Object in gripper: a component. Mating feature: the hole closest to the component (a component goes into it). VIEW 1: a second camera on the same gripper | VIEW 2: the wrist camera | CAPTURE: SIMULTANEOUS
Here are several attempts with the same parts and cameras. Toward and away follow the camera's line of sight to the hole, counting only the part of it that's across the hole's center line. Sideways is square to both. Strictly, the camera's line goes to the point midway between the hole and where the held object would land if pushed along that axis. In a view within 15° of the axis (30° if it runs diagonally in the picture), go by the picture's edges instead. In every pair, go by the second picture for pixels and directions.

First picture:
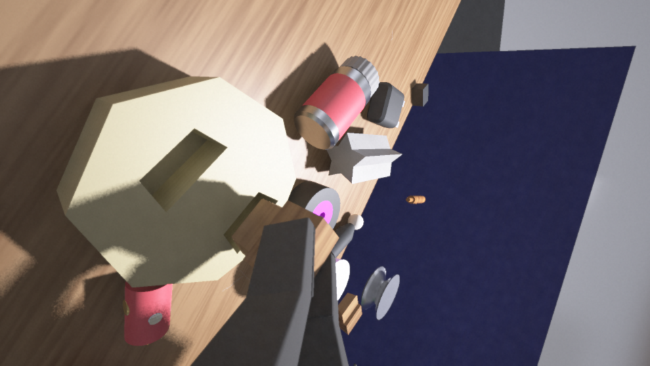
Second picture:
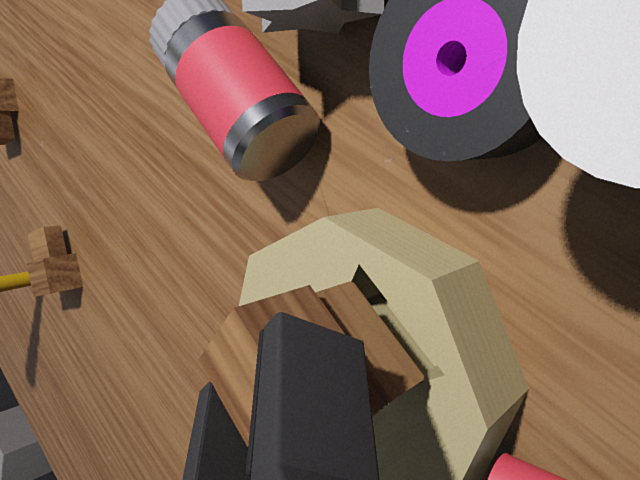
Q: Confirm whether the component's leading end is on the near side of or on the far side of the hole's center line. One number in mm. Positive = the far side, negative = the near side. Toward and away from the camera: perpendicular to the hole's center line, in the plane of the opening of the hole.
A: 0
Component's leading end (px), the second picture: [375, 339]
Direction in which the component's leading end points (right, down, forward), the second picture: [0.67, -0.14, 0.73]

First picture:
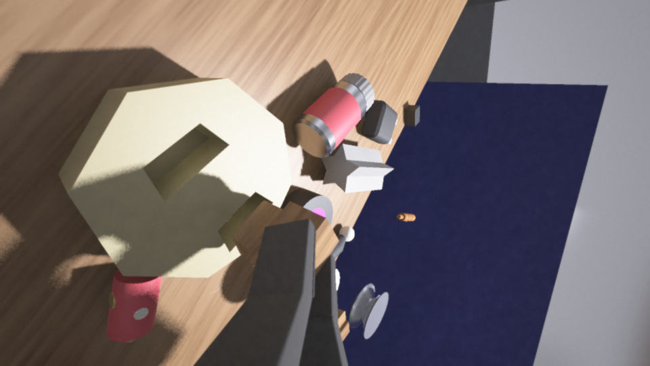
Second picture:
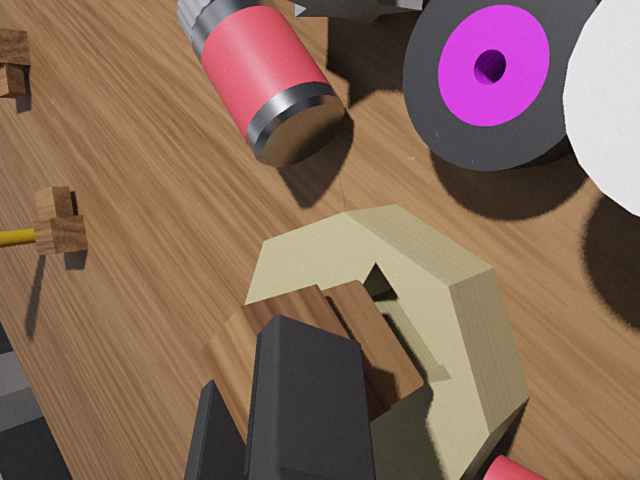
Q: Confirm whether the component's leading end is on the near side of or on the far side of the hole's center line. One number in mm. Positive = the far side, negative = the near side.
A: 0
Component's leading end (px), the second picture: [377, 339]
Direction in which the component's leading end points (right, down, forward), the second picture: [0.68, -0.14, 0.72]

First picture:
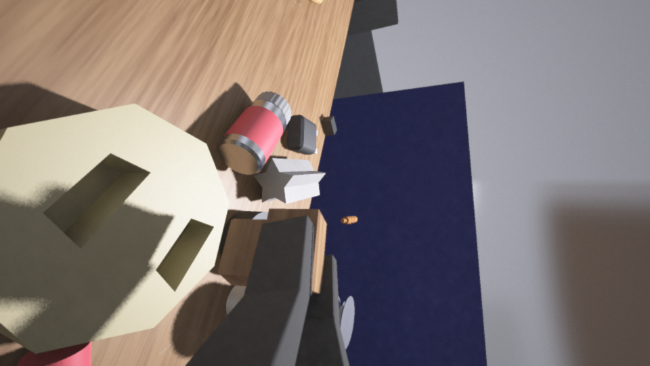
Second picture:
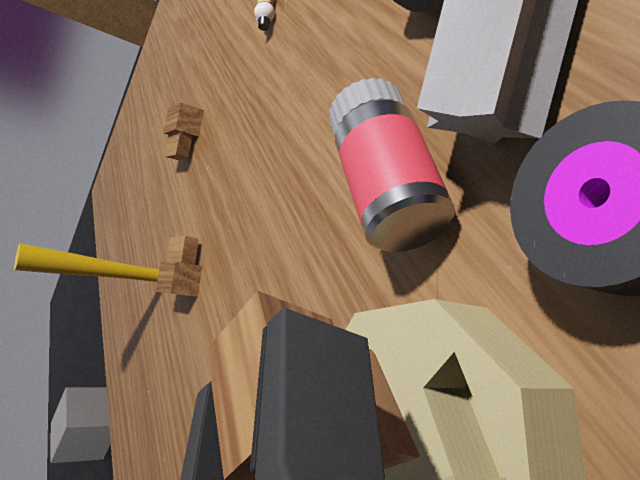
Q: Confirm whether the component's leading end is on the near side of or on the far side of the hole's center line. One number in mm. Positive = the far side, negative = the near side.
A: +2
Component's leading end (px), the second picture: [380, 413]
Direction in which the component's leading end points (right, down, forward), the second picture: [0.73, 0.37, 0.57]

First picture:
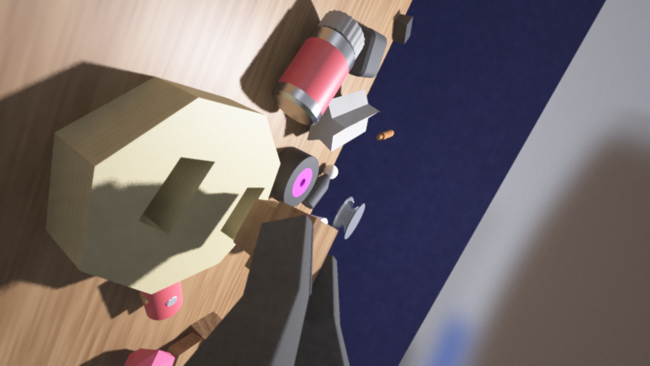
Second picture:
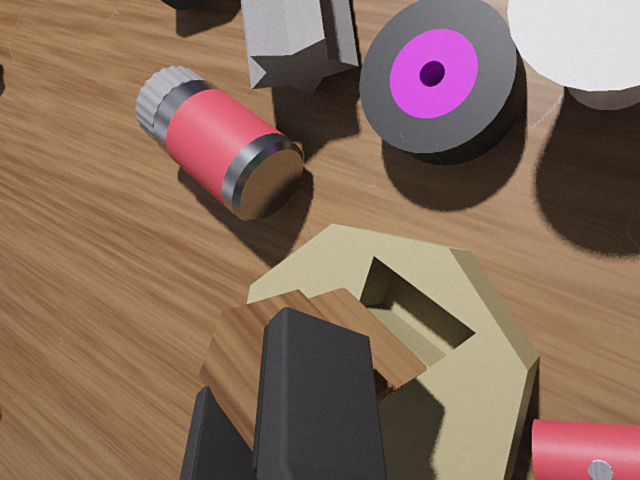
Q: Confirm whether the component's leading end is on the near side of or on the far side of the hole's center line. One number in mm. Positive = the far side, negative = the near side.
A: +5
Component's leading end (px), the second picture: [375, 340]
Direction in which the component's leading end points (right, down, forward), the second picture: [0.68, -0.14, 0.72]

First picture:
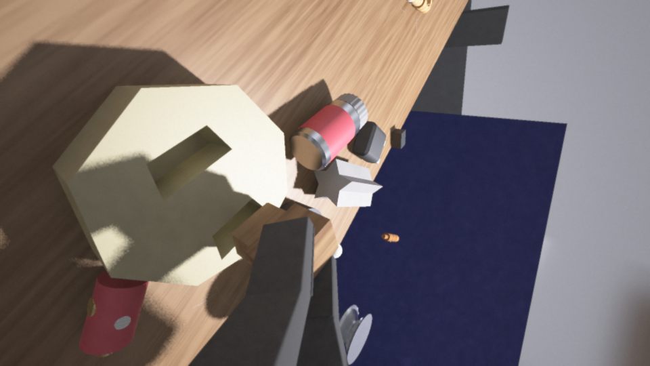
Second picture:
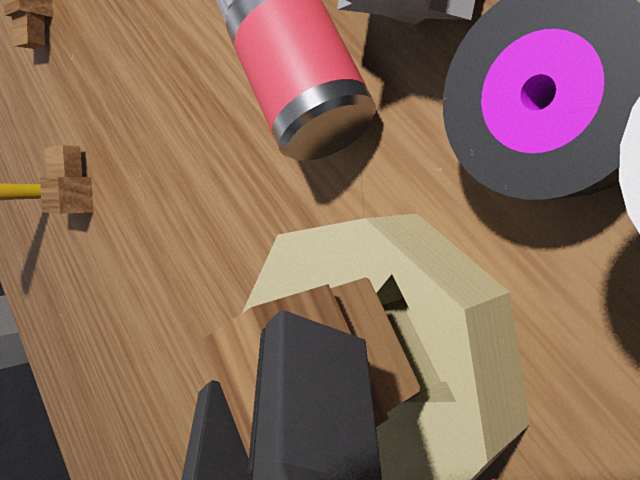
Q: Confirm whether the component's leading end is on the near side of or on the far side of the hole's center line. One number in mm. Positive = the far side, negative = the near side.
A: 0
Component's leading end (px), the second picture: [378, 338]
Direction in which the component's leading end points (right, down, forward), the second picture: [0.68, -0.14, 0.72]

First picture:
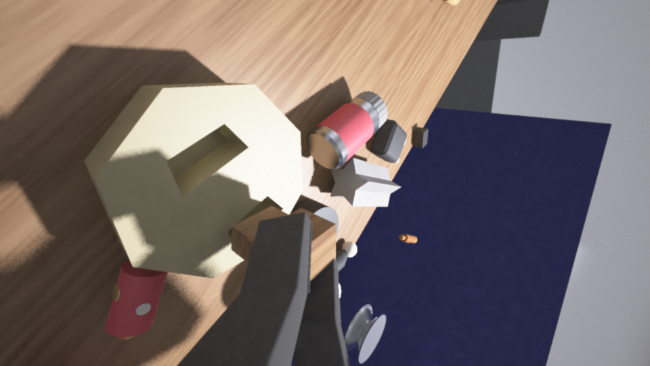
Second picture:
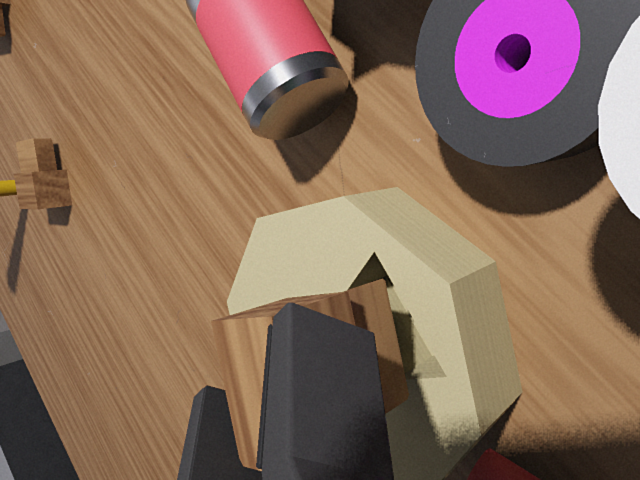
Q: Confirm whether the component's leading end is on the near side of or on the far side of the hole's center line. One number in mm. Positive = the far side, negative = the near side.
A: +2
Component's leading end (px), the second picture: [379, 337]
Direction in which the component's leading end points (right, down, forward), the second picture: [0.68, -0.14, 0.72]
